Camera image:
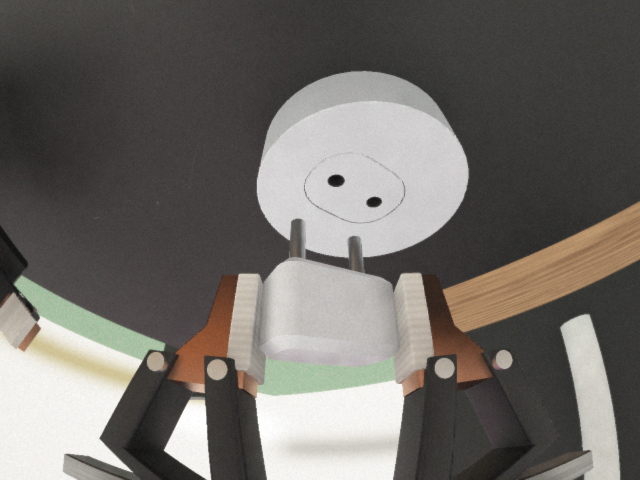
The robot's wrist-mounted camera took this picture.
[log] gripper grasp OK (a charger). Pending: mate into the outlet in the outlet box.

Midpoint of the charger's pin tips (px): (327, 230)
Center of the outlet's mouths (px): (355, 191)
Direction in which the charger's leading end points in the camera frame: [-0.02, -0.83, 0.56]
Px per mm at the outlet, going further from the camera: 1.9
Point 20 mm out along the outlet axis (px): (360, 233)
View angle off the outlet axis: 45°
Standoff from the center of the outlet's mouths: 25.8 mm
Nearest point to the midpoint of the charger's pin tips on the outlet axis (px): (362, 247)
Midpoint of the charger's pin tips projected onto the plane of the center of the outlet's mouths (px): (325, 173)

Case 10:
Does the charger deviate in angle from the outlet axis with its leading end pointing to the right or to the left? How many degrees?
0°

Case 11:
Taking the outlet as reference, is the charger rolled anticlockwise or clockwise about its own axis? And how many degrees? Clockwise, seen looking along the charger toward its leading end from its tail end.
Anticlockwise, 8°

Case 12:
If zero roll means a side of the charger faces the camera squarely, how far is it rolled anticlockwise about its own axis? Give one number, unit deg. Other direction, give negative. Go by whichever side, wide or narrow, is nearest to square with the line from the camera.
-30

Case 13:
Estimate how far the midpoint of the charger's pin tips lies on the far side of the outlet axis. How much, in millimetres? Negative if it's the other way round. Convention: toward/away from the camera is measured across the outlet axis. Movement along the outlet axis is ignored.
-10.3

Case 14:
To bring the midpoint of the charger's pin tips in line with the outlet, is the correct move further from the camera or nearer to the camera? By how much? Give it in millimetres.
Further, 10.3 mm

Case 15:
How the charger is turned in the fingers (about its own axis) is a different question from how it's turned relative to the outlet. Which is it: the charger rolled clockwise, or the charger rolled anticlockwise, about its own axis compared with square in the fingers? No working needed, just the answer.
Clockwise

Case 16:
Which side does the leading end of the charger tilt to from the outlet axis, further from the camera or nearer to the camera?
Nearer

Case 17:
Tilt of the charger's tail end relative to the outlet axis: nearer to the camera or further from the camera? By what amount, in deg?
Further, 3°
